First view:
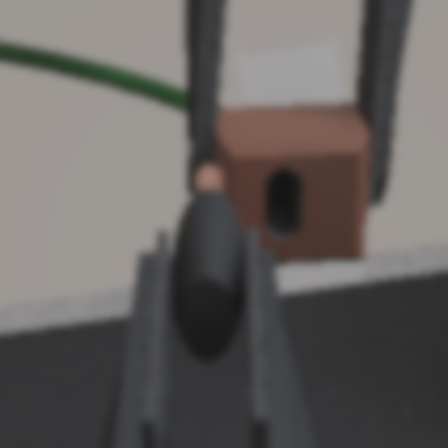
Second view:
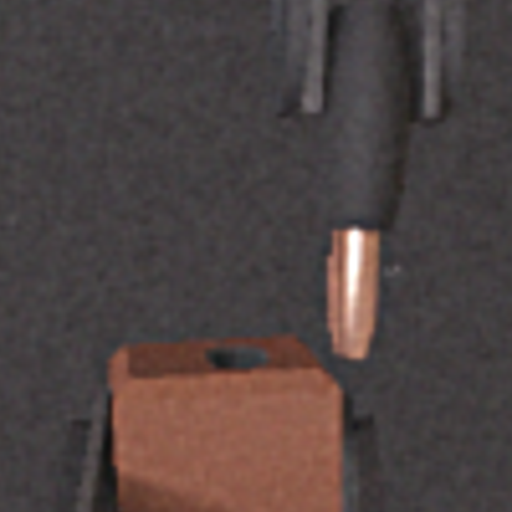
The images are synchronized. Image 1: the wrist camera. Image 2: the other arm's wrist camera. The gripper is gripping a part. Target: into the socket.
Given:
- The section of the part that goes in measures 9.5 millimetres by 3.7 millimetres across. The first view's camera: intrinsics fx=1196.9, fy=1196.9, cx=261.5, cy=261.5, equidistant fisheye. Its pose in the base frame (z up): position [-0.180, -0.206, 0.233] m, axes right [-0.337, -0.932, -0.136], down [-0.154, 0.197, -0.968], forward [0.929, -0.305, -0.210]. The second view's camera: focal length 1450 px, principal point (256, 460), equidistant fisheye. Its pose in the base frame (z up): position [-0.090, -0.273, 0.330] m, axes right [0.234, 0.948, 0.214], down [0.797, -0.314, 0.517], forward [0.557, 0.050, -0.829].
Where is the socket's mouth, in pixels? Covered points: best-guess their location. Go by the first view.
(284, 204)

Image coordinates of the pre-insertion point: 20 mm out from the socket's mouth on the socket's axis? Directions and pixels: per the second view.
(228, 158)

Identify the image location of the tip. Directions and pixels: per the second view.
(349, 353)

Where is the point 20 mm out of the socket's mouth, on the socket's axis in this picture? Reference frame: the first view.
(304, 267)

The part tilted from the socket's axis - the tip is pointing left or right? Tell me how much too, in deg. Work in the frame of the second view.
4 degrees left

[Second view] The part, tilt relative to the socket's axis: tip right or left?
left

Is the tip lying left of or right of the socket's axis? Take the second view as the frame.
right

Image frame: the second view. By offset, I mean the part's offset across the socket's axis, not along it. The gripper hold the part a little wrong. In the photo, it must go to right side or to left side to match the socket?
Left side

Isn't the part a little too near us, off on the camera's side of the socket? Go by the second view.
Yes

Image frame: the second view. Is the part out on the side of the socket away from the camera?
No

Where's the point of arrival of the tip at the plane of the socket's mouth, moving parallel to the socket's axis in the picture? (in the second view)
(350, 358)

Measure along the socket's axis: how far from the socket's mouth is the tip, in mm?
0 mm

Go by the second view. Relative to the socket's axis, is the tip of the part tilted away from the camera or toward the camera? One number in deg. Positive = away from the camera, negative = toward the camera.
-5

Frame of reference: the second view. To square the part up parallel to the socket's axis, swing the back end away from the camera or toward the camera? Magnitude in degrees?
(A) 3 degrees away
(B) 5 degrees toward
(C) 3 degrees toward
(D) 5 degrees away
B

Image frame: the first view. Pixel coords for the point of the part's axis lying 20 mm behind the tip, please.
(208, 258)

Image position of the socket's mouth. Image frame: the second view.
(236, 356)

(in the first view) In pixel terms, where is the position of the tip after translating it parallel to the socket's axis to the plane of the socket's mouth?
(209, 183)

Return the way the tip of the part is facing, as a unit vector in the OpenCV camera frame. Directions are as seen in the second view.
[-0.04, 0.98, 0.18]

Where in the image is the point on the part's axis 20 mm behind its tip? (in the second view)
(359, 151)

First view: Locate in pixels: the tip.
(209, 184)

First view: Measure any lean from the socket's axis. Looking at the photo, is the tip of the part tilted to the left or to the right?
To the right.
